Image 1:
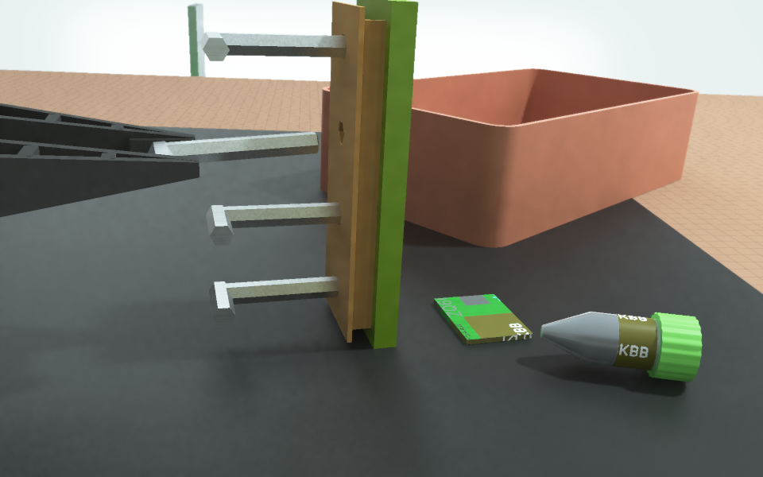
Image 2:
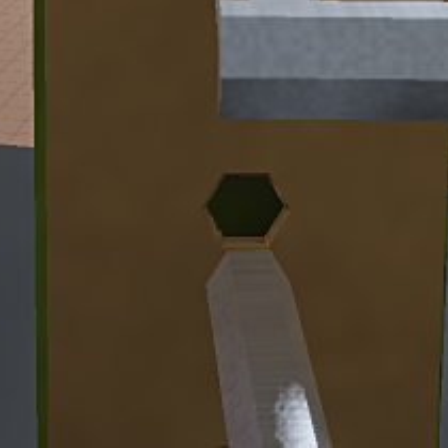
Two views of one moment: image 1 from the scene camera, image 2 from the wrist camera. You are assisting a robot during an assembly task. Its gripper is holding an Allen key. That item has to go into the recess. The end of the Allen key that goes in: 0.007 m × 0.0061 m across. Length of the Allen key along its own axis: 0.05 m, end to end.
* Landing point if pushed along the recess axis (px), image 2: (244, 241)
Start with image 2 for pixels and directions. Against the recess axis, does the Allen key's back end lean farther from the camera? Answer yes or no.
Yes
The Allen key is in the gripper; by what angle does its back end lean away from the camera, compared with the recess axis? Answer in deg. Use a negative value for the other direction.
3.1
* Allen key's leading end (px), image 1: (316, 142)
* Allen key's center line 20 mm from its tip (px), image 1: (252, 147)
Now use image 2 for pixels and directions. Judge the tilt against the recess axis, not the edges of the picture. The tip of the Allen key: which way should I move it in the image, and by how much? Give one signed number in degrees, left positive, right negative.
-3.1°
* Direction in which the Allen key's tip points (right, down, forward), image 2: [-0.05, -0.22, 0.97]
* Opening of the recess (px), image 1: (340, 133)
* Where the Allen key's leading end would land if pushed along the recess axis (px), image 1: (340, 142)
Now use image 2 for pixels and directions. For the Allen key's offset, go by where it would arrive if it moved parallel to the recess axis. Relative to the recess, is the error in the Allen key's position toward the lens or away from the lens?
Away from the lens
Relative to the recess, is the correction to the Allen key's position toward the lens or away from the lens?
Toward the lens
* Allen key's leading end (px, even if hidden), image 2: (247, 281)
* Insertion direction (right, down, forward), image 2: [0.01, -0.18, 0.98]
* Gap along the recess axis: 7.6 mm
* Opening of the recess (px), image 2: (245, 210)
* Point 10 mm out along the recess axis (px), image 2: (250, 261)
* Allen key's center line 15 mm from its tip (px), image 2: (268, 385)
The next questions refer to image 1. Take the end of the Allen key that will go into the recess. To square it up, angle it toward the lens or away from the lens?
Toward the lens
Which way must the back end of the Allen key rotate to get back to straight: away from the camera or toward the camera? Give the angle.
Away from the camera, 2.7°
